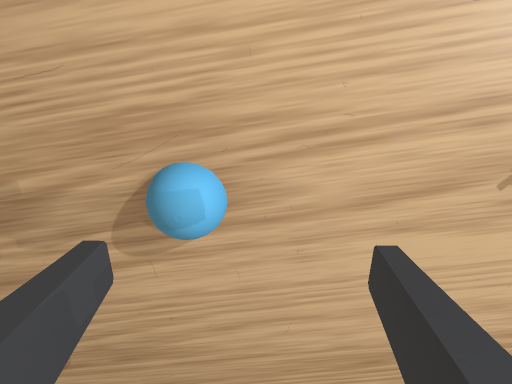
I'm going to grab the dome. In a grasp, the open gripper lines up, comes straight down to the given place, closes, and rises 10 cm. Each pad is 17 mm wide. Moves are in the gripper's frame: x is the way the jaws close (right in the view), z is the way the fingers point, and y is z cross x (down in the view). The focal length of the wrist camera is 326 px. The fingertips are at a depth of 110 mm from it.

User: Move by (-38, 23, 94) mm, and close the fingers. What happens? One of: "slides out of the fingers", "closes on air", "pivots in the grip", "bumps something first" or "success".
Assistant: success

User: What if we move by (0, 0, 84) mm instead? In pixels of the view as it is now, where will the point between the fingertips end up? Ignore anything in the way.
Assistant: (250, 175)

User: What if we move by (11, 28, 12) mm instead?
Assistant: (271, 303)
